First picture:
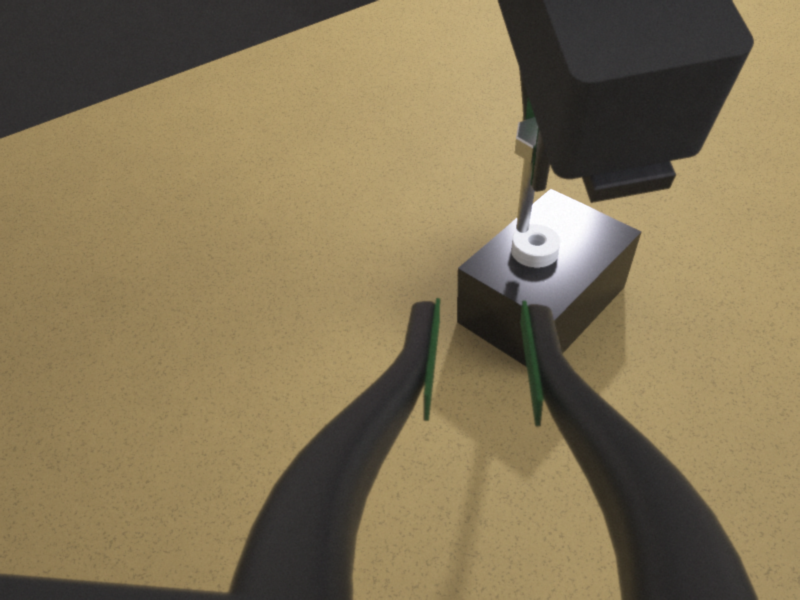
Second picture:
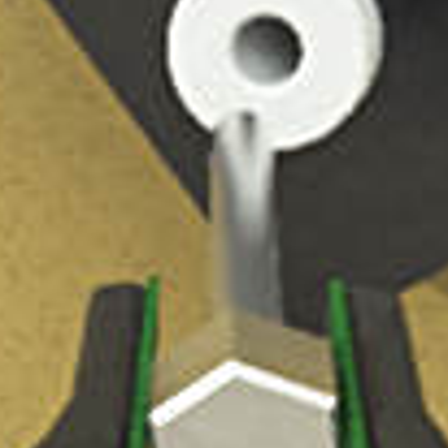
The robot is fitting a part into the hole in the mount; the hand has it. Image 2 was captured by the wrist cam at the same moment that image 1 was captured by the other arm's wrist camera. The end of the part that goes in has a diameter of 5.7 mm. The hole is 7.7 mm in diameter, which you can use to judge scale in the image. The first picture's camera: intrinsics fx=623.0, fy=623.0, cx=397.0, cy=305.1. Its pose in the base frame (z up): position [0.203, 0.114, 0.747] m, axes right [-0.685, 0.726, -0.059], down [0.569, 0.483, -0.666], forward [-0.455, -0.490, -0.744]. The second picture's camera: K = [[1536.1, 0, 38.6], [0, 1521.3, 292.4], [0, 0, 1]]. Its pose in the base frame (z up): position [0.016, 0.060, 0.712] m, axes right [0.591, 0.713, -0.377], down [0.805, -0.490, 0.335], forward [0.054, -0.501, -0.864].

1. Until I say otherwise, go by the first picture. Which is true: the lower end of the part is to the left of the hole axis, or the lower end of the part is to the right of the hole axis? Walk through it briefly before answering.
Tip at (522,227), hole at (536,239)
Gap along the axis ≈ 7.7 mm
Pushed straight in, it lands at (521,240)
Its miss has a component of 15.2 px to the left
Scale that way ≈ 2.3 px/mm
Offset = 15.2 / 2.3 = 6.6 mm
So: left
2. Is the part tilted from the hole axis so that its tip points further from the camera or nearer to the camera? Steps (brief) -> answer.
If it were straight, the part would be seen about 49° from end-on
It's seen about 33° from end-on
Its back end leans 49 - 33 = 16° nearer to the camera, so its tip points further from the camera
So: further
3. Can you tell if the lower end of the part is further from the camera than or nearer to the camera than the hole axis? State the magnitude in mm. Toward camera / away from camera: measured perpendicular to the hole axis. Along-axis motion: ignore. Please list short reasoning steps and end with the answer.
The first picture: tip at (522,227), hole at (536,239)
The second picture: tip at (241,135), hole at (265,53)
Let g be the gap along the axis, d the offset away from the first picture's camera, and s the offset to the right in the first picture
s ≈ -6.6 mm
In the first picture it looks 4.2 mm out along the axis: 0.75 g + 0.67 d + 0.01 s = 4.2
In the second picture it looks 5.0 mm across the axis (down is positive): -0.88 d - 0.47 s = 5.0
Solving: g = 7.6 mm, d = -2.2 mm
So: nearer, 2.2 mm
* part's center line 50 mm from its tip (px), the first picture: (532,152)
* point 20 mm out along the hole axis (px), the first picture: (541,203)
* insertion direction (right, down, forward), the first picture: [0.06, 0.67, 0.74]
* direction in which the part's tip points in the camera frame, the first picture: [0.11, 0.43, 0.90]
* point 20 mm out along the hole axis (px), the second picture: (211,95)
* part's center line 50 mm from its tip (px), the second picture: (245,374)
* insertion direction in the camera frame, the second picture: [0.38, -0.33, 0.86]
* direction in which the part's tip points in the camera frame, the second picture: [0.11, -0.44, 0.89]
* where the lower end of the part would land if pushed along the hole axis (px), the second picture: (260,117)
